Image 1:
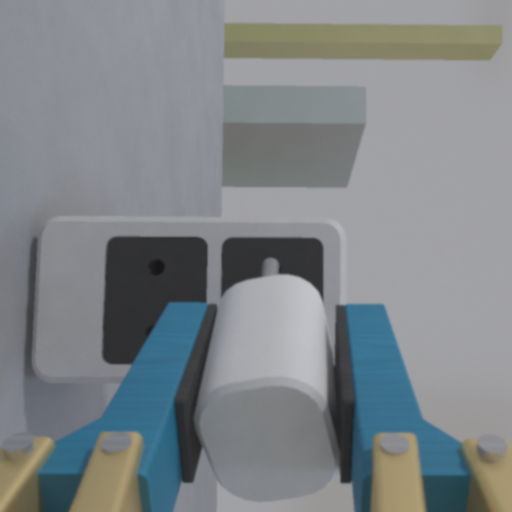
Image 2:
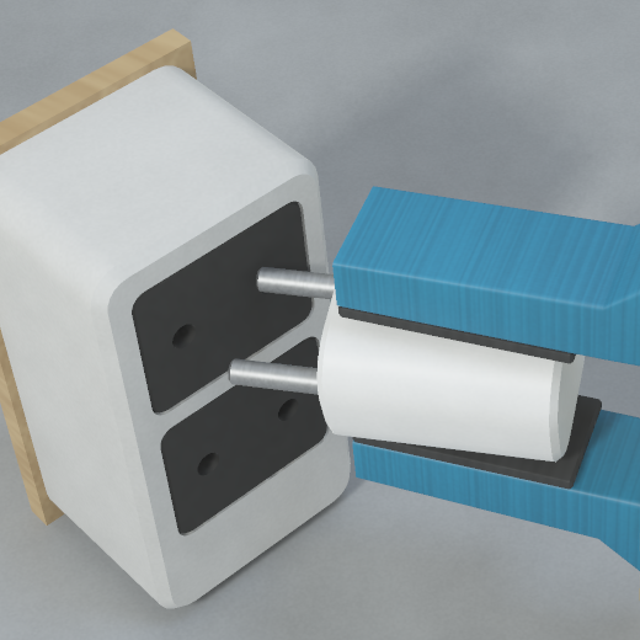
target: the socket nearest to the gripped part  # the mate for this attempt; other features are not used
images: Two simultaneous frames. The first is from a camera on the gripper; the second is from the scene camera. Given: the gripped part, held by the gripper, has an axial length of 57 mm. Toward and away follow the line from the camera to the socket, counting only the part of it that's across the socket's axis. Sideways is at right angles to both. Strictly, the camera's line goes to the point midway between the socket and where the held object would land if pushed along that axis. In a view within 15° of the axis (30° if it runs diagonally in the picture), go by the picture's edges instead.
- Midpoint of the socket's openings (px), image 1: (271, 300)
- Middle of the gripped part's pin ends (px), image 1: (278, 293)
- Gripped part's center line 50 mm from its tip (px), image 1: (270, 422)
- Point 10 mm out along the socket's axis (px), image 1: (269, 298)
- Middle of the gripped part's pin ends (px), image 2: (245, 324)
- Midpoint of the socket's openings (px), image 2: (227, 308)
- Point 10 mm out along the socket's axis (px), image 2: (263, 337)
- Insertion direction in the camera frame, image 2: [-0.69, -0.49, 0.53]
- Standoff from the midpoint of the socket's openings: 7 mm
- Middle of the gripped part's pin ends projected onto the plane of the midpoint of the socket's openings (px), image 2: (219, 303)
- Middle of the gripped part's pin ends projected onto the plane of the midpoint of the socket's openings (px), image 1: (280, 295)
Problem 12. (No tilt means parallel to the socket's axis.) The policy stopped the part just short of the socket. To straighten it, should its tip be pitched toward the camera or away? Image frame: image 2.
Its tip should be pitched away from the camera.
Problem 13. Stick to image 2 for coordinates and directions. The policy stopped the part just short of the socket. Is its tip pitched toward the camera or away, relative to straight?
Its tip is pitched toward the camera.
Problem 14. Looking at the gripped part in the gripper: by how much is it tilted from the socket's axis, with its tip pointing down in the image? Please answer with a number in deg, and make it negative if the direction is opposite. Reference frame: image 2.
+30.8
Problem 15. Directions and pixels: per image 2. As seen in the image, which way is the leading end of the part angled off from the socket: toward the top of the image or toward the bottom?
bottom
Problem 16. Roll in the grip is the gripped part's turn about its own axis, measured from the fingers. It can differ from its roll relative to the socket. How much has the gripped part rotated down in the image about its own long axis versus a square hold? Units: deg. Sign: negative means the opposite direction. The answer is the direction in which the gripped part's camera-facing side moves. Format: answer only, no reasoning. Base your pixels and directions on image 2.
+11.8
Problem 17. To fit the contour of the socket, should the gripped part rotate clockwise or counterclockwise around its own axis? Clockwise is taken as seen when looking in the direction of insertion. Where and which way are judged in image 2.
Clockwise
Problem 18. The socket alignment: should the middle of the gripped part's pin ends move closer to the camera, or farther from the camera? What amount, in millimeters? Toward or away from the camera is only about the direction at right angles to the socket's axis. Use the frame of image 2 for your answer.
Farther, 3 mm
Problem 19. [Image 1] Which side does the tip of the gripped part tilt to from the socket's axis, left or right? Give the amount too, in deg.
Left, 0.9°
